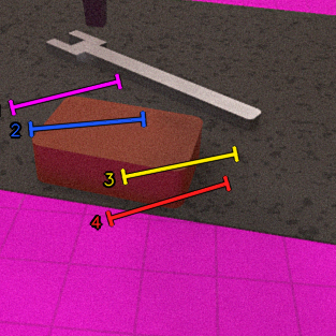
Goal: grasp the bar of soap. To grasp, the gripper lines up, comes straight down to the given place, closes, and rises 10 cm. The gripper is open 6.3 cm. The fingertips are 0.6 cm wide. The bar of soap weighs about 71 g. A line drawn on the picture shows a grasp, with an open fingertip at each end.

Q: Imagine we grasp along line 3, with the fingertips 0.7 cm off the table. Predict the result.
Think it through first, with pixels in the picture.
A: Open fingertips: (124, 176) and (235, 154)
Way in: a finger hits the bar of soap at (113, 149).
Answer: A finger hits the bar of soap on the way in.
